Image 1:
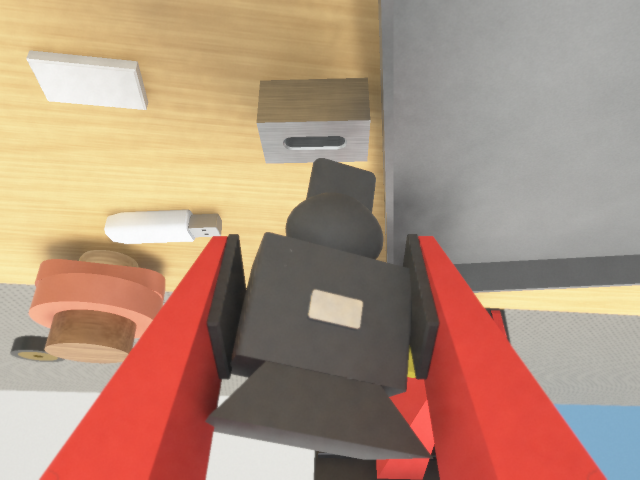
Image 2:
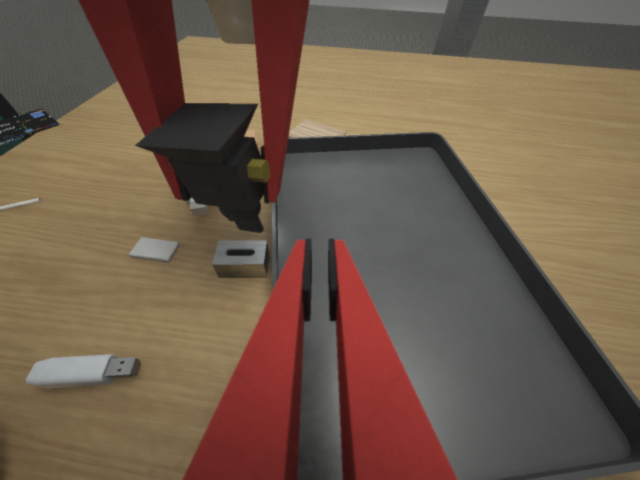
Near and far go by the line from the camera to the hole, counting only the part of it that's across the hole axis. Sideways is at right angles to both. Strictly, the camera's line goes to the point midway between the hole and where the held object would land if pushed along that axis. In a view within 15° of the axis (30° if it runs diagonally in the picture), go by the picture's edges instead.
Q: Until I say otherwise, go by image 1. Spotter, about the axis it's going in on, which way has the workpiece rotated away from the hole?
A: Clockwise

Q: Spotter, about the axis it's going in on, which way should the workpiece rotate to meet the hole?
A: Counterclockwise

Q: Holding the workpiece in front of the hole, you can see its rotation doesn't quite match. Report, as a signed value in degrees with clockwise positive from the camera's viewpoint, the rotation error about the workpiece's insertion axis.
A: +18 degrees

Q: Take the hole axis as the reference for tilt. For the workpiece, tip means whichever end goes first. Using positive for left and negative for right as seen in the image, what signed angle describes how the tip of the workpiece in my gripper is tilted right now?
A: -9°

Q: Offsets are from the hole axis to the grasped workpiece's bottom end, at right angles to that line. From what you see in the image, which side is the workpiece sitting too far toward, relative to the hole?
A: The right

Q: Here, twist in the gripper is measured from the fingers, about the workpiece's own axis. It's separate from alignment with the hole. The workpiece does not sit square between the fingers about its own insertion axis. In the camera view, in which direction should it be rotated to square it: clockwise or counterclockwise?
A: Counterclockwise

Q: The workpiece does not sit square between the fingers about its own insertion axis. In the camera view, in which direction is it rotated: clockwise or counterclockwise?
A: Clockwise

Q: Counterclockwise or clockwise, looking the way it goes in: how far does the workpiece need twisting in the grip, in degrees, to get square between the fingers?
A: counterclockwise, 16 degrees

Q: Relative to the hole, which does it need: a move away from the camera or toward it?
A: away

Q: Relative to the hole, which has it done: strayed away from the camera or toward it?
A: toward

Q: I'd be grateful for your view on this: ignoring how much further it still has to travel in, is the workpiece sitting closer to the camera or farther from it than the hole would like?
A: closer
